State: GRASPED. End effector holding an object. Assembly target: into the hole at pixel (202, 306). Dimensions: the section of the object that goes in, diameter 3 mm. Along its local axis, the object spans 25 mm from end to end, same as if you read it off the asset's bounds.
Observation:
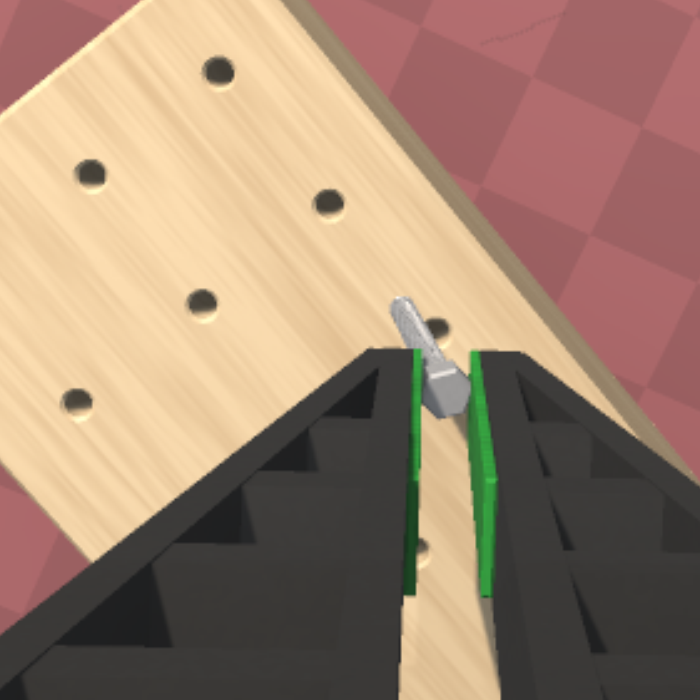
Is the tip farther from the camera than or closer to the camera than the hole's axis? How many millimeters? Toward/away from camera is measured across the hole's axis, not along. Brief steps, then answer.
Tip at (401, 307), hole at (202, 306)
Gap along the axis ≈ 4.3 mm
Pushed straight in, it lands at (402, 296)
Its miss has a component of 68.2 px closer to the camera
Scale that way ≈ 8.37 px/mm
Offset = 68.2 / 8.37 = 8.1 mm
Answer: 8.1 mm closer
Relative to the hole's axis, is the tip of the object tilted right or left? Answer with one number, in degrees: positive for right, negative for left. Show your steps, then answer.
Tip at (401, 307)
20 mm back along its center line: (436, 373)
If it were straight, that would be at (396, 368)
The difference has a component of 39.6 px right
At about 10.08 px/mm, that's 39.6 / 10.08 = 3.9 mm
Its back end leans asin(3.9 / 20) = 11° that way, so its tip points left
Answer: -11
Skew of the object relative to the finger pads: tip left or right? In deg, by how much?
11° left
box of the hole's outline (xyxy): [188, 292, 216, 319]
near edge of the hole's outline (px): (206, 293)
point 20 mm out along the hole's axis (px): (169, 365)
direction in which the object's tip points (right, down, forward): [-0.23, -0.17, 0.96]
